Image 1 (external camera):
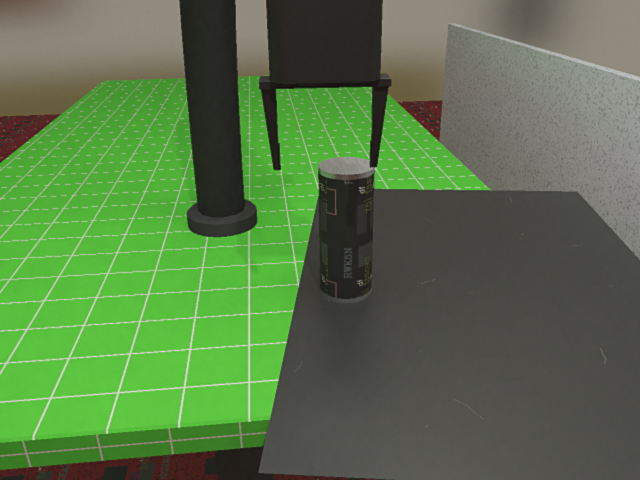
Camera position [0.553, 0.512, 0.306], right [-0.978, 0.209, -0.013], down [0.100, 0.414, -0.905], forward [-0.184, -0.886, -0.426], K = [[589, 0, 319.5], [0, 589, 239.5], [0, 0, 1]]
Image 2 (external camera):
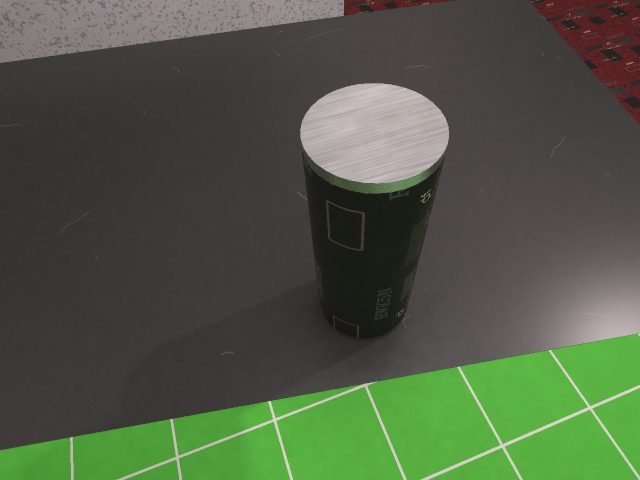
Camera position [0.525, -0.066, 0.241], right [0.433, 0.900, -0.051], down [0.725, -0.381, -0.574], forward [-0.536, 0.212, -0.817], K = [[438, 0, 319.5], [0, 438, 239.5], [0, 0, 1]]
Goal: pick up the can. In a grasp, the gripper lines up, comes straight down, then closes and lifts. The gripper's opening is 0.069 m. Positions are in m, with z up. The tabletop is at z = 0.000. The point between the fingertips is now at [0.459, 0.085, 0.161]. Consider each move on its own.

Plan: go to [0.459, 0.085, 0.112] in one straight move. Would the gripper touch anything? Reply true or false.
false

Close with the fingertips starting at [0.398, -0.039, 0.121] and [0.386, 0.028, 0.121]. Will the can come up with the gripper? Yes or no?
No

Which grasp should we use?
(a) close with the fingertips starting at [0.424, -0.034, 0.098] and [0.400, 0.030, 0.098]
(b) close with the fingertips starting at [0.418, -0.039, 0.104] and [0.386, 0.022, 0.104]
(a)

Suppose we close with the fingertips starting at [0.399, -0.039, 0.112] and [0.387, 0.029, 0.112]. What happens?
It slips out as the fingers close.

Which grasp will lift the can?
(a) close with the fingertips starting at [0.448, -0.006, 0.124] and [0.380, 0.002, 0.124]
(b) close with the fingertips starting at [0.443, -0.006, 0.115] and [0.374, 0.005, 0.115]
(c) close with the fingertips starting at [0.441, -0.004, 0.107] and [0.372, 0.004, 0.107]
(a)

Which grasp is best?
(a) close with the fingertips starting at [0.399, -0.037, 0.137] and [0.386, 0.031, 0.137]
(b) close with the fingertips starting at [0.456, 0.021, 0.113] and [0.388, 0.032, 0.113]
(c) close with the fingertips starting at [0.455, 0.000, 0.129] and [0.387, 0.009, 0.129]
(c)

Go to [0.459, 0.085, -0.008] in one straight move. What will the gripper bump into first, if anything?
The table

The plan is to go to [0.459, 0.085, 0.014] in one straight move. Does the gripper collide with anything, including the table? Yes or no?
No
